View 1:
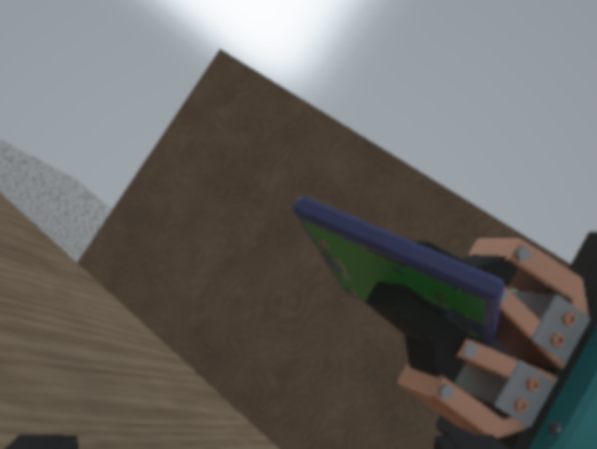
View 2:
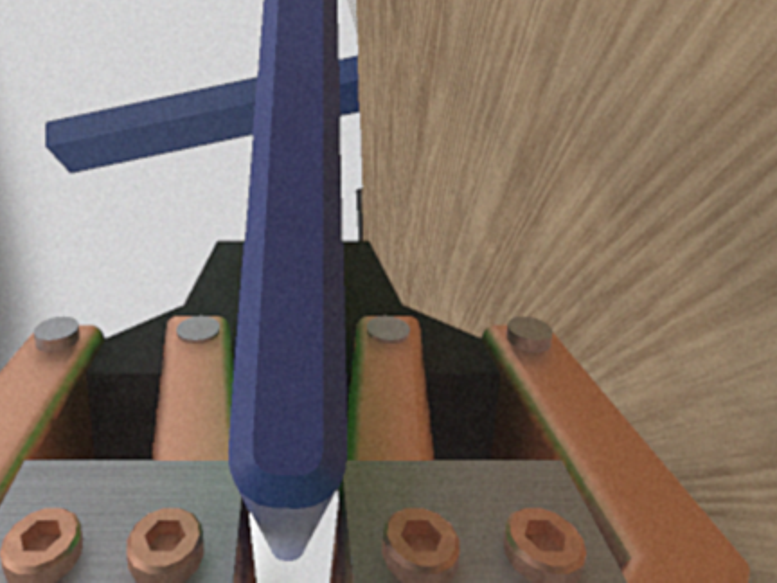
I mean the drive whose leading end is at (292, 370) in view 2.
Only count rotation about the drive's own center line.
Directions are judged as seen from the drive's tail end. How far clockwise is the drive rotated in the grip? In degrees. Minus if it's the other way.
+2
